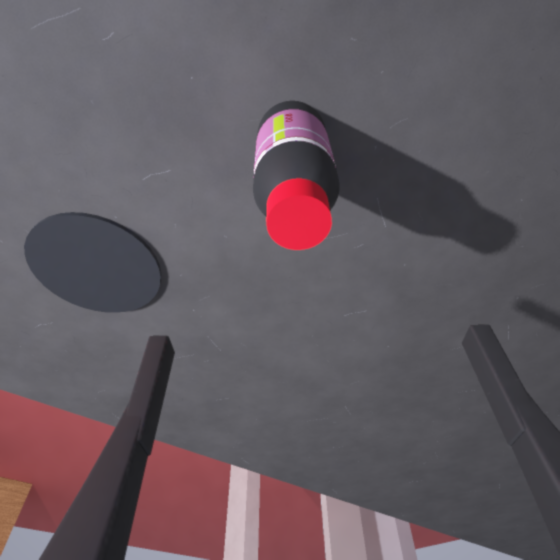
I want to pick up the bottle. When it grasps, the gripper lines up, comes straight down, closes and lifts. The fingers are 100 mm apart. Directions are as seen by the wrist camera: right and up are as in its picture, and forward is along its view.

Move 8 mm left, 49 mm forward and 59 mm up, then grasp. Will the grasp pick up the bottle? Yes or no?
Yes

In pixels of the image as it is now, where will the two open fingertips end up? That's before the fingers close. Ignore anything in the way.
[184, 201] and [395, 192]

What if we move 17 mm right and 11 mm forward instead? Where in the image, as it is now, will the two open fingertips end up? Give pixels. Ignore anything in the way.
[227, 339] and [496, 330]
